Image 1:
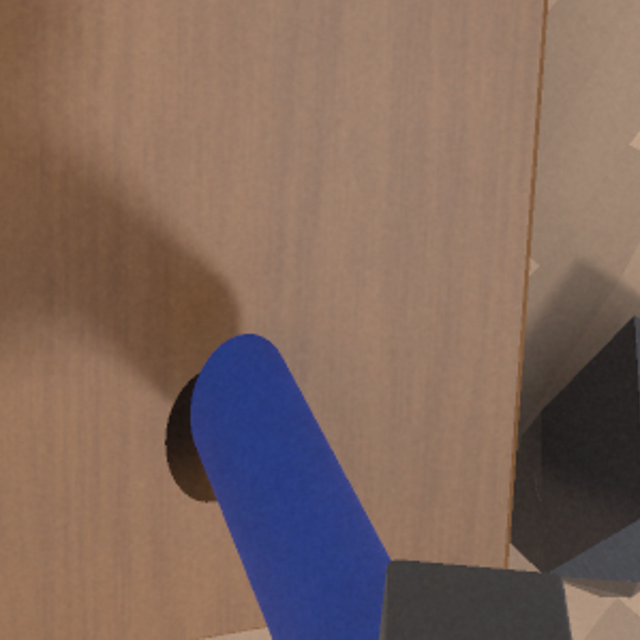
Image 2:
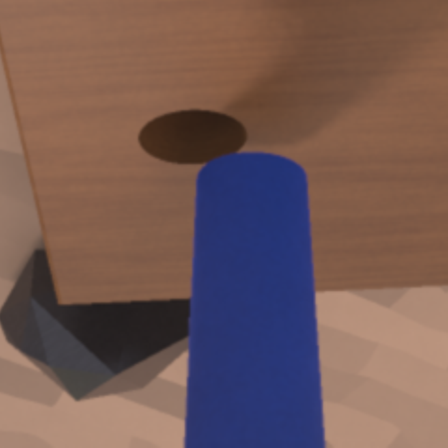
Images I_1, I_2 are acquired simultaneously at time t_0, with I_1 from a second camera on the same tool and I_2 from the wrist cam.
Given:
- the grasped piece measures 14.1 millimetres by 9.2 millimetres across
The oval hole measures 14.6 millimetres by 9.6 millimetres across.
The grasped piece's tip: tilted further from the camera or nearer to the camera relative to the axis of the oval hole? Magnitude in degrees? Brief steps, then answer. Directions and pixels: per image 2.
Tip at (251, 179)
30 mm back along its center line: (253, 372)
If it were straight, that would be at (254, 373)
The difference has a component of 1.5 px nearer to the camera
At about 6.09 px/mm, that's 1.5 / 6.09 = 0.2 mm
Its back end leans asin(0.2 / 30) = 0° that way
Answer: 0°

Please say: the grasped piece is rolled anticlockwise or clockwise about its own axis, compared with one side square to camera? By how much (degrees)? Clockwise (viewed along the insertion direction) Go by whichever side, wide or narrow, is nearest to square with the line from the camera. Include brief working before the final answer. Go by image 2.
Across its tip, its midline runs from (197, 179) to (306, 178)
Square to the camera, that would run from (197, 179) to (306, 178)
So it's rolled about 0°
Answer: 0°

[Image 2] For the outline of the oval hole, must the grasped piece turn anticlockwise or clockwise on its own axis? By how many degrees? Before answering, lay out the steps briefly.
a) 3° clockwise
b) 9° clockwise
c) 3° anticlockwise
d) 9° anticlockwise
Across its tip, its midline runs from (197, 179) to (306, 178)
Matched to the oval hole, that would run from (197, 182) to (306, 176)
So it's rolled about 3° clockwise
Answer: c

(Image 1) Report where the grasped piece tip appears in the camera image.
(240, 405)

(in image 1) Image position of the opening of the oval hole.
(215, 435)

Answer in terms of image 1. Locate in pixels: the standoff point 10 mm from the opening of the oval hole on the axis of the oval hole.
(239, 491)

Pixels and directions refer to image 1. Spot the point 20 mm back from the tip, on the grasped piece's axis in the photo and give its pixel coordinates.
(298, 529)

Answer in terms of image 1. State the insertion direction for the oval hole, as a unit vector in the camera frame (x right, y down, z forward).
[-0.33, -0.28, 0.90]

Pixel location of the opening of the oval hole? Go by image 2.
(192, 137)

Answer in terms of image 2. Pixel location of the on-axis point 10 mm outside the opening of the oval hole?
(190, 189)

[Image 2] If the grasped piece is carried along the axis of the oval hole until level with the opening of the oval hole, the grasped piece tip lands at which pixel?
(251, 136)

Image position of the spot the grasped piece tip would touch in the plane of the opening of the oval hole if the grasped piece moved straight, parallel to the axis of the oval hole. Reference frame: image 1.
(219, 361)
